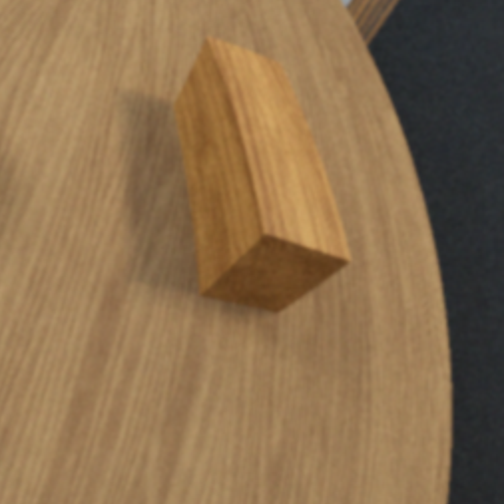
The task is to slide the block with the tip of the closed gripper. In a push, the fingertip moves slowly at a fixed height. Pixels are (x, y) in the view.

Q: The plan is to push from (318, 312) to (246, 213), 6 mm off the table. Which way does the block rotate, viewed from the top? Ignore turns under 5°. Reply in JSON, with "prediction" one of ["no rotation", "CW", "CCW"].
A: {"prediction": "CW"}
